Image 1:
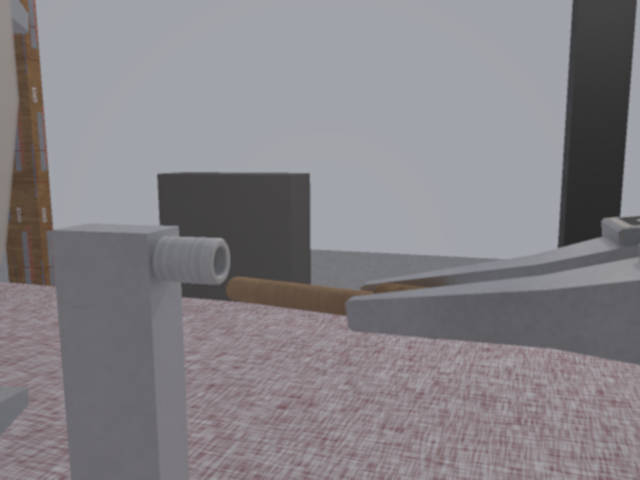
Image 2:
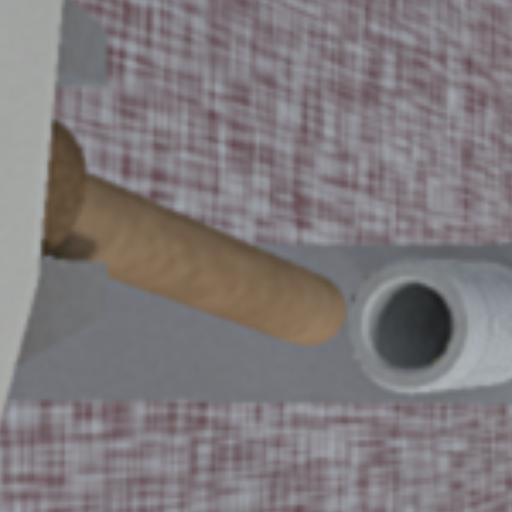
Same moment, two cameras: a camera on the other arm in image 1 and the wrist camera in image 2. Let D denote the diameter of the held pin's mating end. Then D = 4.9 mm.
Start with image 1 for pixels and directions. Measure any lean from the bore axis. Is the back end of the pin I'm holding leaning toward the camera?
Yes.

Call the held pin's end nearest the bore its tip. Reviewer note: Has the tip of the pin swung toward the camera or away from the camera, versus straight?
The tip has swung 11° away from the camera.

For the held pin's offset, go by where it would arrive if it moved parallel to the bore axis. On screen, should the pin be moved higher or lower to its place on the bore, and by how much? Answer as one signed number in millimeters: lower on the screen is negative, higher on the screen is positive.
+5.2 mm

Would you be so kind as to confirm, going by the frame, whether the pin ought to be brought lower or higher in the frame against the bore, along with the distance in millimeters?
Higher, 5.2 mm

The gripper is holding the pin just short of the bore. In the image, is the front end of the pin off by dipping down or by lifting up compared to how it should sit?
up
